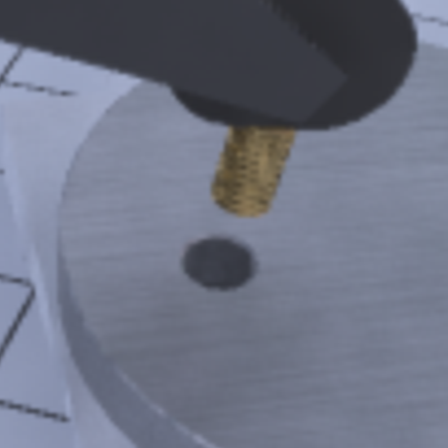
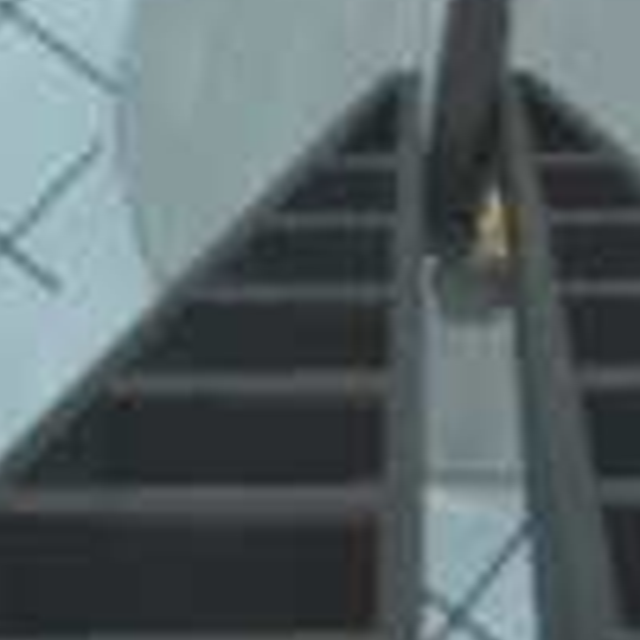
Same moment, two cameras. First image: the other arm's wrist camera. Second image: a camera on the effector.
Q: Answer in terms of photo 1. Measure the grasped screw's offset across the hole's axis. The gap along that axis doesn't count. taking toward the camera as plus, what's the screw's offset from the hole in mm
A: -2.4 mm
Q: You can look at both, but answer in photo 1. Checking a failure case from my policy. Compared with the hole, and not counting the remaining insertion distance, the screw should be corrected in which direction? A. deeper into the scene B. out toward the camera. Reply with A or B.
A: B
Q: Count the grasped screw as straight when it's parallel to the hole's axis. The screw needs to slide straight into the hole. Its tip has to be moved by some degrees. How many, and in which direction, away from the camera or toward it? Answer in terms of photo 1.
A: 8.7 degrees, away from the camera.
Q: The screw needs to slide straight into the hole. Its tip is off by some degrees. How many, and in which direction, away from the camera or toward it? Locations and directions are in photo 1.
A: 8.7 degrees, toward the camera.
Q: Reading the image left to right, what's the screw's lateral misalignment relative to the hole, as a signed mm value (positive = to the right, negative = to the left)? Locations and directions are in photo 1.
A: +1.4 mm
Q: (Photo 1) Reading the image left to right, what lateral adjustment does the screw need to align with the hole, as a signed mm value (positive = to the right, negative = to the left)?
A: -1.4 mm
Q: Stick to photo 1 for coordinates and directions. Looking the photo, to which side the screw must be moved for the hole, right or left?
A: Left
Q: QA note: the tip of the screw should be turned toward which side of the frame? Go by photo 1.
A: Right
